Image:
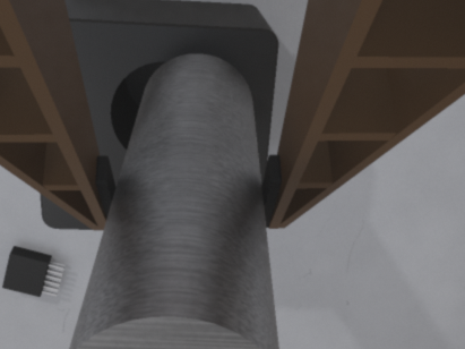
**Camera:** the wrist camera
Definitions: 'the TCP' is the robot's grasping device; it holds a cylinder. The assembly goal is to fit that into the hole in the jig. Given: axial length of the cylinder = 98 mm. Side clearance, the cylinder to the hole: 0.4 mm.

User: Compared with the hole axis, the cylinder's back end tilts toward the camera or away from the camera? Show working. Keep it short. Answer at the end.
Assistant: If it were straight, the cylinder would be seen about 17° from end-on
It's seen about 23° from end-on
Its back end leans 23 - 17 = 6° away from the camera, so its tip points toward the camera
Answer: away

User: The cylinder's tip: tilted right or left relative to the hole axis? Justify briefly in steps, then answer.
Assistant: Tip at (197, 107)
50 mm back along its center line: (188, 207)
If it were straight, that would be at (201, 184)
The difference has a component of 12.0 px left
At about 5.17 px/mm, that's 12.0 / 5.17 = 2.3 mm
Its back end leans asin(2.3 / 50) = 3° that way, so its tip points right
Answer: right

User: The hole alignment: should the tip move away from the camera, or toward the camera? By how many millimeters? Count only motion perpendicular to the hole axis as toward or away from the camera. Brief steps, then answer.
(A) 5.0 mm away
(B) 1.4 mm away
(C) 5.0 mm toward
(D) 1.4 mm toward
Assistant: Tip at (197, 107), hole at (165, 116)
Gap along the axis ≈ 7.8 mm
Pushed straight in, it lands at (197, 99)
Its miss has a component of 17.6 px toward the camera
Scale that way ≈ 3.52 px/mm
Offset = 17.6 / 3.52 = 5.0 mm
Answer: A

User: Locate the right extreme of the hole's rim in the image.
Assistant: (218, 118)
